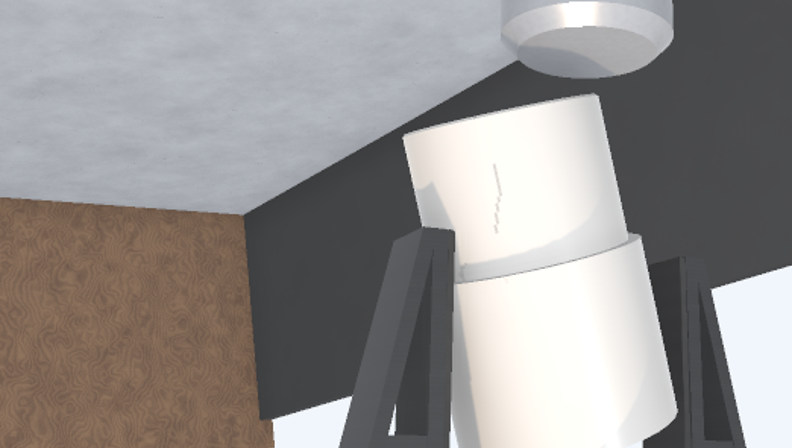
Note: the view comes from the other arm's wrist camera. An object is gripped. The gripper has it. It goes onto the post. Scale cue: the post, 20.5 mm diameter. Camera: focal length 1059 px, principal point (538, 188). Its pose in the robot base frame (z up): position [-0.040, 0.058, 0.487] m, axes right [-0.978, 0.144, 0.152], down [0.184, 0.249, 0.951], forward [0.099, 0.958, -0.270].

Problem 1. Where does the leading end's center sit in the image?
(500, 114)

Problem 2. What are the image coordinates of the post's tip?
(586, 53)

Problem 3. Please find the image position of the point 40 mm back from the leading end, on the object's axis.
(568, 429)

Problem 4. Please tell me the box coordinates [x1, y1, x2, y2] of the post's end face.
[517, 26, 656, 78]

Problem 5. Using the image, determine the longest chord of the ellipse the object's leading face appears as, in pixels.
199 px

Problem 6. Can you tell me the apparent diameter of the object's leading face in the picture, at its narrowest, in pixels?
8 px

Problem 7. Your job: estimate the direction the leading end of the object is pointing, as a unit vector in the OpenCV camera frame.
[-0.21, -0.98, -0.04]

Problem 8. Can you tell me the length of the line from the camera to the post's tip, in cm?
12.6 cm

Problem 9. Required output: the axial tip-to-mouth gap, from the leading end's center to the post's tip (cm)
0.53 cm

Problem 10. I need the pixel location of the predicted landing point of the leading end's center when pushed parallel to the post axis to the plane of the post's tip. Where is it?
(500, 74)

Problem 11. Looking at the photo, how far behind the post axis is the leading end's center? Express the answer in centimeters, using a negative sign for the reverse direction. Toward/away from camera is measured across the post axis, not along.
0.69

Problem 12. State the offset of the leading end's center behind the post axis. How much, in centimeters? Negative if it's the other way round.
0.69

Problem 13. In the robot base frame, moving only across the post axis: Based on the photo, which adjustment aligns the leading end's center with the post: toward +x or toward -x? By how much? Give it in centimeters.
-x, 1.11 cm

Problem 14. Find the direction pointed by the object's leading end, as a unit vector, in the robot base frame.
[0.02, -0.31, -0.95]

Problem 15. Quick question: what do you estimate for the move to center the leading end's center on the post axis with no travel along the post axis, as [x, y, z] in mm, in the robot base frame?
[-11.1, -5.4, 1.8]

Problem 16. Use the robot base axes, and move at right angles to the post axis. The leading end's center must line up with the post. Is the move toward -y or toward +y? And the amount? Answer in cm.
-y, 0.54 cm

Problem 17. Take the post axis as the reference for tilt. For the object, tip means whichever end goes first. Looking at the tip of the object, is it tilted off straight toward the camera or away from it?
Toward

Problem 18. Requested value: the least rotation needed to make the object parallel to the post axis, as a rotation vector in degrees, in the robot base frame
[18, 10, -3]
